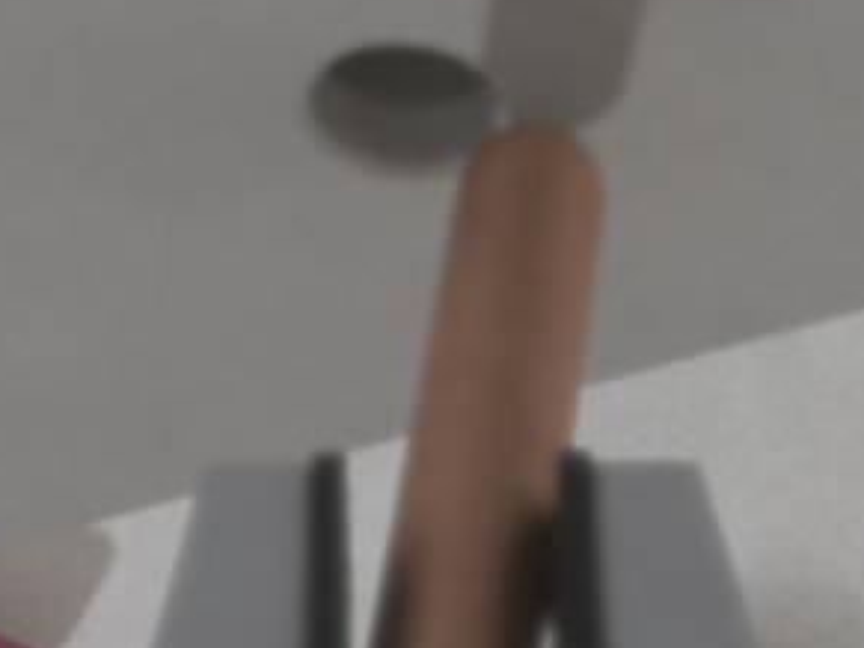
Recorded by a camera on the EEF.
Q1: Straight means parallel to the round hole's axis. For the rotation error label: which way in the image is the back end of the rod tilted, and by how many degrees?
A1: Left, 6°

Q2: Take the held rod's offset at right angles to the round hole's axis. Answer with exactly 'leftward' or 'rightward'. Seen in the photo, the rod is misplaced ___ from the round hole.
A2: rightward
